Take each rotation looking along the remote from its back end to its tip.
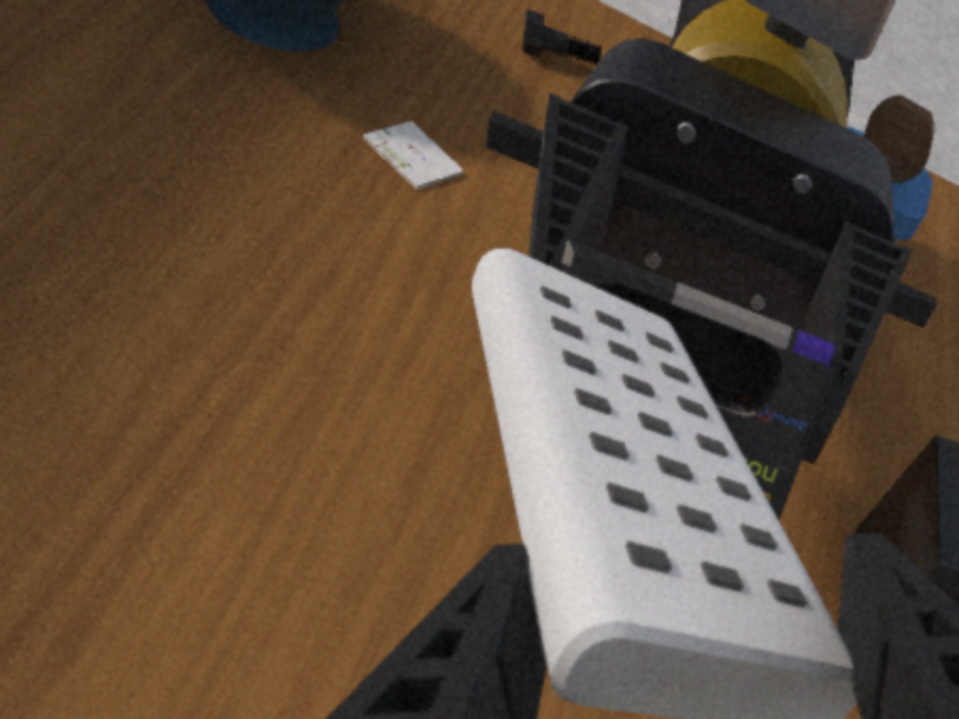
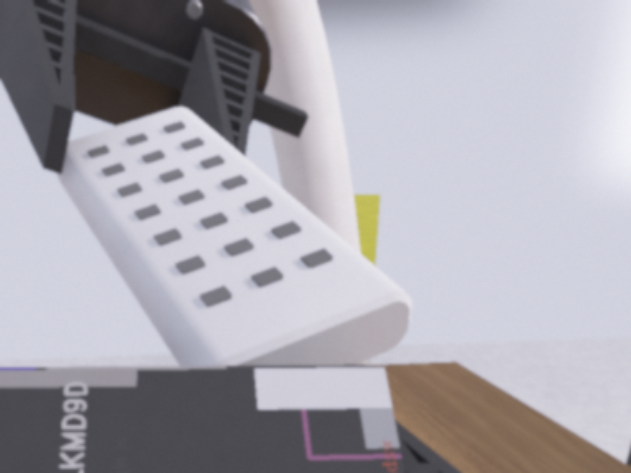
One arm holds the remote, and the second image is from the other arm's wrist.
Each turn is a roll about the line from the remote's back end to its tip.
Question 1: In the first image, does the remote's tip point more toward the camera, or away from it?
Away
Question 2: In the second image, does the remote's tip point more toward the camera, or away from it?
Toward
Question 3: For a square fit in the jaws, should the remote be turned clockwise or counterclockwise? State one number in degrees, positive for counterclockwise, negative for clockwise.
30
